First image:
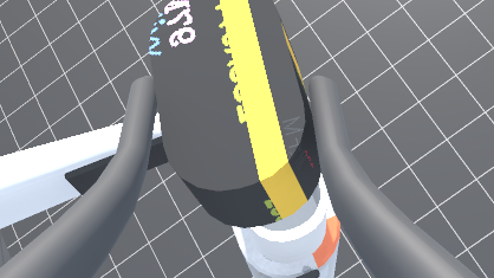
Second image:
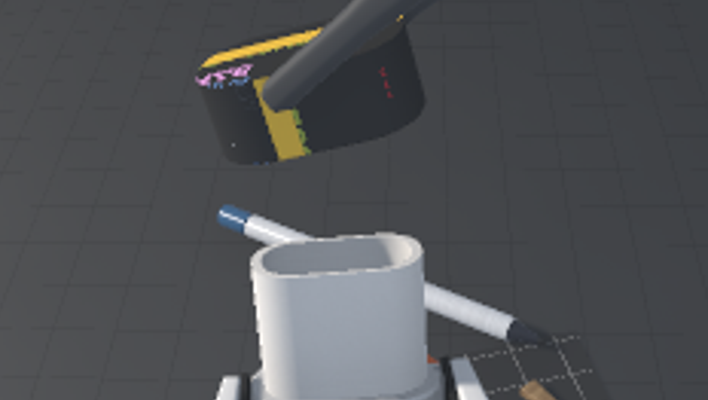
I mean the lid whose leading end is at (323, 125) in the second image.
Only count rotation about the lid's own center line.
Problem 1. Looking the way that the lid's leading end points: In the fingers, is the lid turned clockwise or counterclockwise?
Counterclockwise
